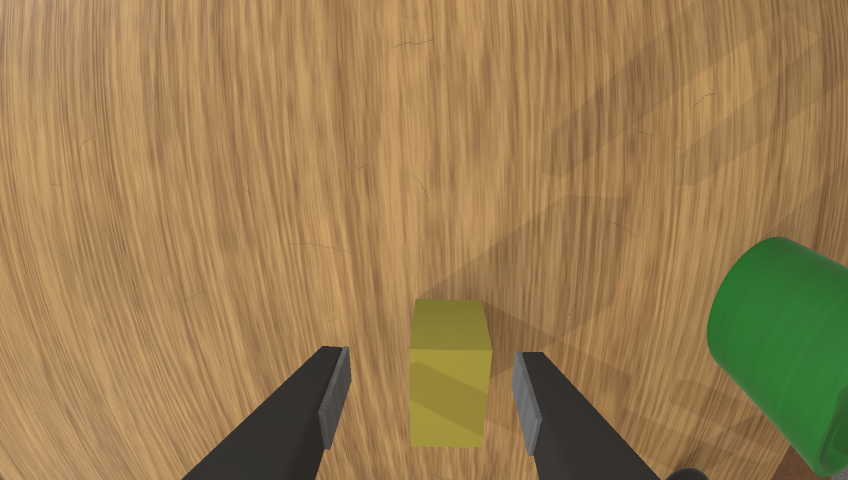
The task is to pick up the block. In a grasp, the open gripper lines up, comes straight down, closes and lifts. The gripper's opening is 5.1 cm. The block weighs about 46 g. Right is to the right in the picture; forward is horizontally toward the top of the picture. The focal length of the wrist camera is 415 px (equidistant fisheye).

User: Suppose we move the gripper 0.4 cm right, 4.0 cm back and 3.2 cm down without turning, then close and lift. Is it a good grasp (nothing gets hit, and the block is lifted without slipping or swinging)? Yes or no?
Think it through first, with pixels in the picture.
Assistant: Open fingertips: (380, 399) and (500, 402)
Their height above the table: 1.9 cm
Way in: clear.
The fingers overlap it by 2.1 cm from their tips.
Width at the pads: 2.7 cm
Once gripped, the pads press on it head-on.
Weight: about 46 g
Center of mass: (447, 372), 1.9 cm horizontally from the middle of where it's gripped
The pads can hold that.
Answer: Yes

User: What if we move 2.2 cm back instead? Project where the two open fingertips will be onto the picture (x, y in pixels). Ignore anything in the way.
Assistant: (356, 415) and (506, 419)

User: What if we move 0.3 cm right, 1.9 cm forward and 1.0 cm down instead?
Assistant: (362, 295) and (524, 299)

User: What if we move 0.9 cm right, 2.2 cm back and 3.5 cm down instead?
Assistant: (392, 362) and (516, 364)

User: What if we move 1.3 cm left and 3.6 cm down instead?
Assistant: (335, 310) and (464, 315)

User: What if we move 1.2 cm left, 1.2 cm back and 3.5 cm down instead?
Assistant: (340, 339) and (467, 344)

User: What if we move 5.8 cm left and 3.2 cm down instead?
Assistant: (231, 309) and (349, 318)
